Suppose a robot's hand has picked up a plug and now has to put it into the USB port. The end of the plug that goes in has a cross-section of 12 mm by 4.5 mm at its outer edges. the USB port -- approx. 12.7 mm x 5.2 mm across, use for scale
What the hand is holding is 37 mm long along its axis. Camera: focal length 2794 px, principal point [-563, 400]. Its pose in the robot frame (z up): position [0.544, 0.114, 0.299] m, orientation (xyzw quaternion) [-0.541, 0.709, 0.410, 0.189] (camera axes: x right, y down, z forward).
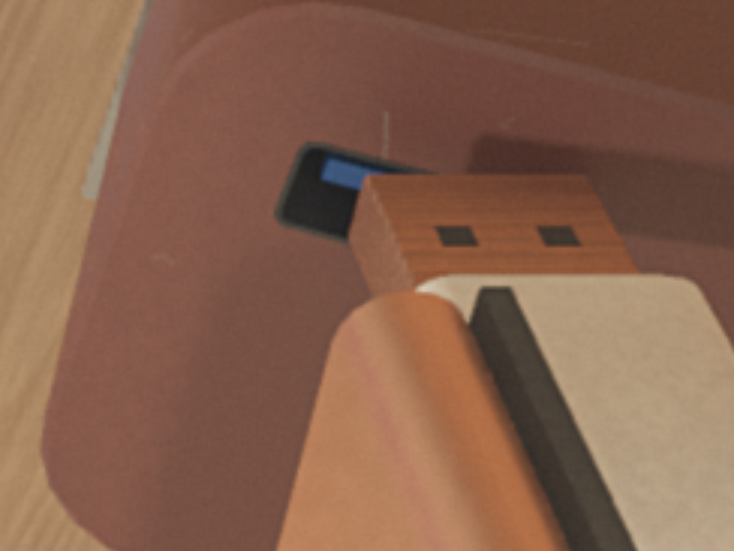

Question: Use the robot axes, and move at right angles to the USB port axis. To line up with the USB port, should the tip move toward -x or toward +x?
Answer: -x

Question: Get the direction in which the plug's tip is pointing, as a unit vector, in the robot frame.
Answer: [0.46, 0.55, -0.70]

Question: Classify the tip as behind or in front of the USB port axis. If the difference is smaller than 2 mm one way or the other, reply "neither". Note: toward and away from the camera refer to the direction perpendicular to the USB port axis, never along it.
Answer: in front

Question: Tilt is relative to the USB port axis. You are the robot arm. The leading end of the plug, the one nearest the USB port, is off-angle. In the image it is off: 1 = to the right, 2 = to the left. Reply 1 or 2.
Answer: 2

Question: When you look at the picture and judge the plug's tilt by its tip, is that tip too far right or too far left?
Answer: The tip is too far left.

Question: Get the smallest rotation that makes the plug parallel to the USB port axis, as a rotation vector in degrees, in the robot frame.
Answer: [-14, 12, 0]

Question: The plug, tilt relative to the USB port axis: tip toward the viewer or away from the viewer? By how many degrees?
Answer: toward, 5 degrees

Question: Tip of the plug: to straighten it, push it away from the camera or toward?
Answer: Away

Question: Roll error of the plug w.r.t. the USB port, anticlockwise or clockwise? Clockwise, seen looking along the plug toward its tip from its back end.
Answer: anticlockwise

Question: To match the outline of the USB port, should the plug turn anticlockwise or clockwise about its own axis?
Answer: clockwise

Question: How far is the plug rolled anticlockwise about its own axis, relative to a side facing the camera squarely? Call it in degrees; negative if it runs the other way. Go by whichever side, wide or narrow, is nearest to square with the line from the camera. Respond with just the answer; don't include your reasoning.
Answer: -32

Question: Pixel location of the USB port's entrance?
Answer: [405, 213]

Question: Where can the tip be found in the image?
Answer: [466, 206]

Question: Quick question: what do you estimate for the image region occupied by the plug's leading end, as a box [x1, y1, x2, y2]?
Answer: [346, 172, 588, 239]

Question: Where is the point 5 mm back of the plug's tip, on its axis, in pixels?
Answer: [492, 262]

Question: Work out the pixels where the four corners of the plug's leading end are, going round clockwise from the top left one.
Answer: [363, 172], [588, 172], [566, 239], [346, 239]

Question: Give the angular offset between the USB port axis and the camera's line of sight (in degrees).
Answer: 32 degrees

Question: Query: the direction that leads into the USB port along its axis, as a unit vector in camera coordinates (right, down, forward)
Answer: [0.31, -0.58, 0.76]

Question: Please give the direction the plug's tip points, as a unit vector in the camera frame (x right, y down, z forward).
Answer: [0.00, -0.64, 0.77]

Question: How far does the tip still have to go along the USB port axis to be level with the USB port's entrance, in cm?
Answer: 0.32 cm

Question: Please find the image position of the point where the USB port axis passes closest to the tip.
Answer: [402, 243]
